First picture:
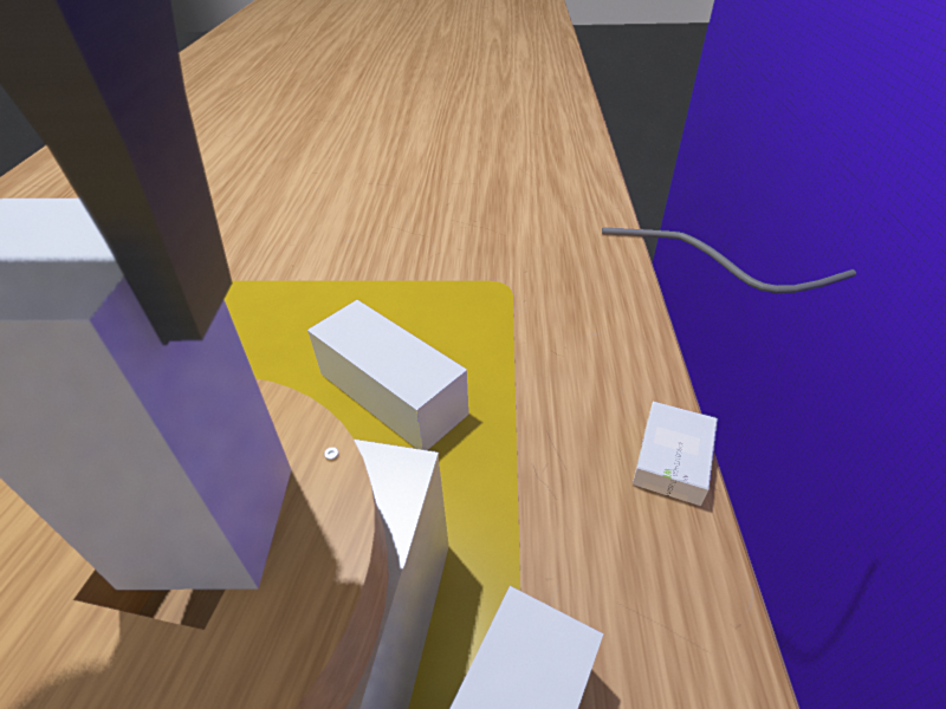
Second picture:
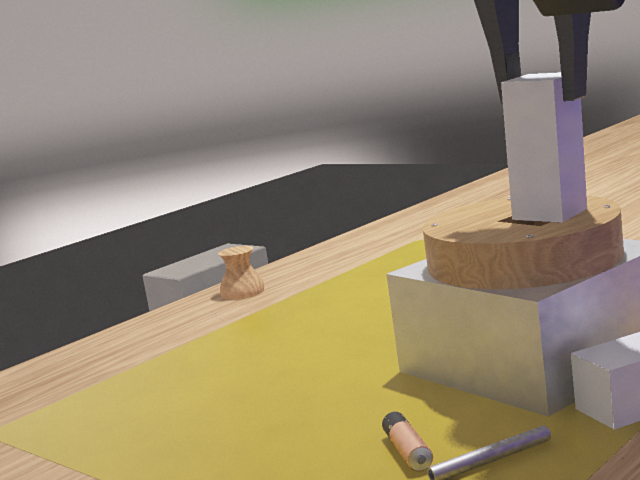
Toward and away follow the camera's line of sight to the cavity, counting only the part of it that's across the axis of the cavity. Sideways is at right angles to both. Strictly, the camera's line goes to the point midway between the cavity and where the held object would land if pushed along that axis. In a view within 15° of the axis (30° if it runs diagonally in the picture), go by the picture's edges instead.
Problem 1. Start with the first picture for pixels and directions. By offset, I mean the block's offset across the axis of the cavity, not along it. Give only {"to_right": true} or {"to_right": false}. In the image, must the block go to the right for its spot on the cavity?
{"to_right": false}
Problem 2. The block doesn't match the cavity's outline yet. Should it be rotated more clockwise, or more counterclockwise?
It should be rotated more clockwise.
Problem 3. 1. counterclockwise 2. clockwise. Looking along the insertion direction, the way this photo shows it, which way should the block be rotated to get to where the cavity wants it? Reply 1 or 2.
2
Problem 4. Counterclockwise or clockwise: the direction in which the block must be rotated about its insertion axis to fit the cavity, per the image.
clockwise
